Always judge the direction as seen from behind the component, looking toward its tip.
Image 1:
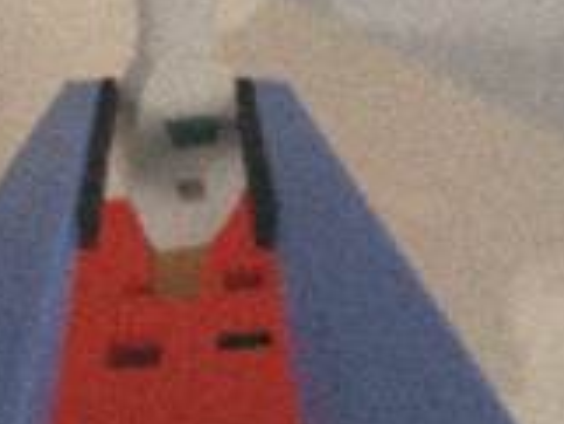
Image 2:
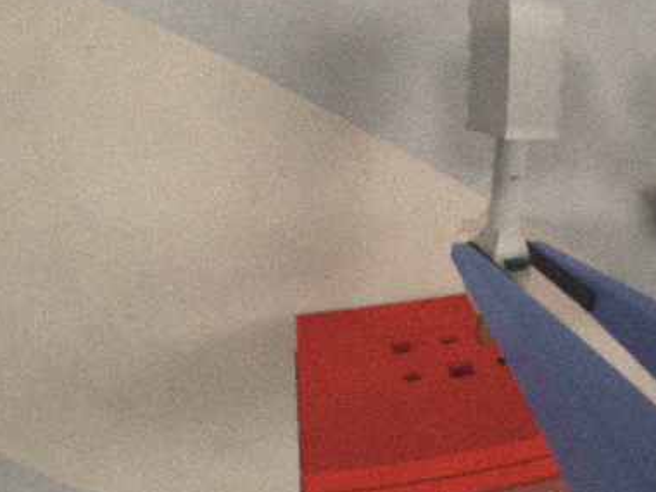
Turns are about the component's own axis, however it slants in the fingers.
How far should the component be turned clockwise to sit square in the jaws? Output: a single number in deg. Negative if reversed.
14
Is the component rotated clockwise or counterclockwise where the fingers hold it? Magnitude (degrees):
Counterclockwise, 14 degrees
